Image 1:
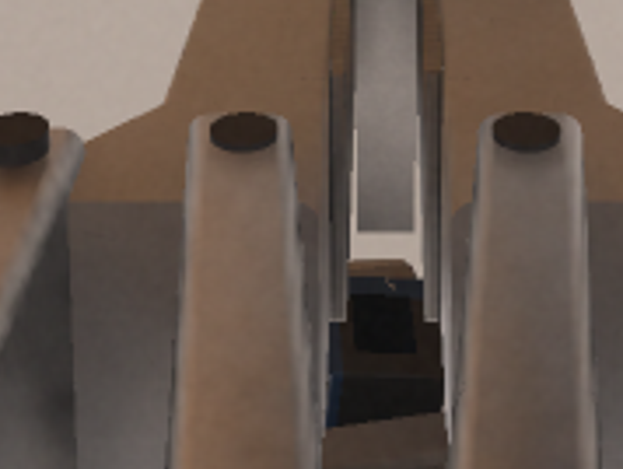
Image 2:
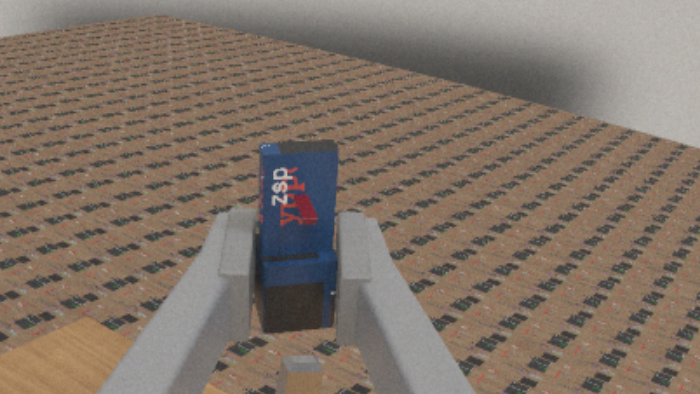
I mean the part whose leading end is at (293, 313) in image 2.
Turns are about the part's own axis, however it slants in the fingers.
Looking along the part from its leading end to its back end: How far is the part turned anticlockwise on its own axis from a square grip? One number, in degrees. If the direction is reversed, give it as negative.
-13

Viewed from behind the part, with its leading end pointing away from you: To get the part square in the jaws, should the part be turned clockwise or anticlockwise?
Clockwise

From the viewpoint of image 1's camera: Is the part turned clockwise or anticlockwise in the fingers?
Clockwise

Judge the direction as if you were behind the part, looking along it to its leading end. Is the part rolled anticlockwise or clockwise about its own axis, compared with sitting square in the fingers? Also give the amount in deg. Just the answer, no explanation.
13° anticlockwise
